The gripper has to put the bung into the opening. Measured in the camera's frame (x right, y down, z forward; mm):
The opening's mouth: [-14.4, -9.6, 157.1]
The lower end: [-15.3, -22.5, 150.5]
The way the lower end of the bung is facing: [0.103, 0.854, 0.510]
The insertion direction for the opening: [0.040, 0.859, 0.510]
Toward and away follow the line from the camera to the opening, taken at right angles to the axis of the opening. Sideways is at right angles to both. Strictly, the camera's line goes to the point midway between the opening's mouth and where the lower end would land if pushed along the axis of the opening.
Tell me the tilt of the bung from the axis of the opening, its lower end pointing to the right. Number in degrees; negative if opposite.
4
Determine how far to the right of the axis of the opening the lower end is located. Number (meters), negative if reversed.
-0.0003
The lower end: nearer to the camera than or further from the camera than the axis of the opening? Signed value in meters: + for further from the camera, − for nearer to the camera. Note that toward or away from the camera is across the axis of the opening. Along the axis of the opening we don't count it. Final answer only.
0.0009
